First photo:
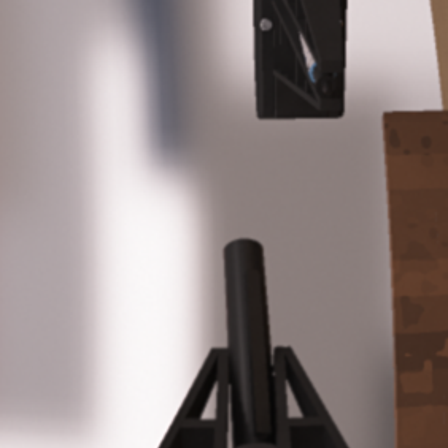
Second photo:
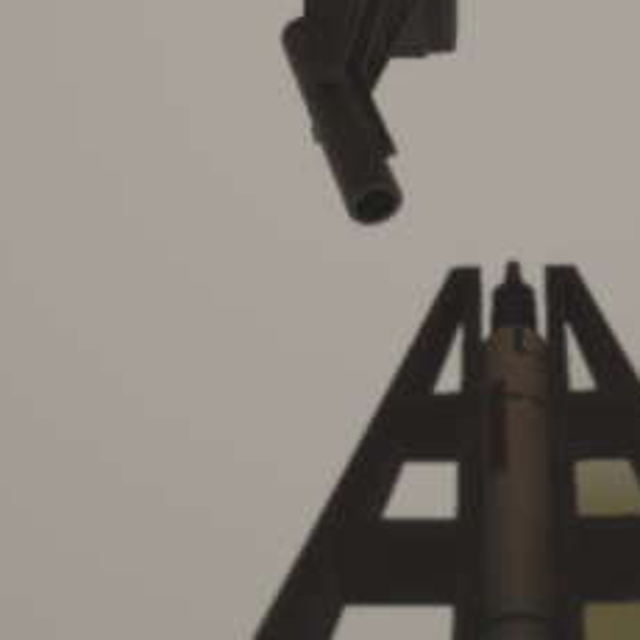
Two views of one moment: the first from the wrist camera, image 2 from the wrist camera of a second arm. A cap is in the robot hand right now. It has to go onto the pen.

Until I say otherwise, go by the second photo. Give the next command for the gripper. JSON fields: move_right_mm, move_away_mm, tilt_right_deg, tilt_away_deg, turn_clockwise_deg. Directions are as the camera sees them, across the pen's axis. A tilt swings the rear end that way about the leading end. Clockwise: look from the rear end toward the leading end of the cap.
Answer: {"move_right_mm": 20.6, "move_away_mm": -26.2, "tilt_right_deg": 20, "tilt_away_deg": 1, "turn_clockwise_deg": 0}
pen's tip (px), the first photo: (328, 92)
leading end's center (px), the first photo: (243, 249)
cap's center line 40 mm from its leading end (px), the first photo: (252, 400)
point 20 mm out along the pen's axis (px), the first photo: (336, 124)
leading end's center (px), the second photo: (375, 204)
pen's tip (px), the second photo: (513, 265)
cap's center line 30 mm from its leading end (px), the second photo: (331, 100)
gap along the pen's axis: 41.3 mm
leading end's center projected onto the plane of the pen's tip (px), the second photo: (356, 388)
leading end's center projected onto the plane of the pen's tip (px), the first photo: (242, 166)
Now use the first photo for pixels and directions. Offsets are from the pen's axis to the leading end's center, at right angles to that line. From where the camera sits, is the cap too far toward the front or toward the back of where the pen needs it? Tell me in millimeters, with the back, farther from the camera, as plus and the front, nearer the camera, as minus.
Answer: +20.0 mm
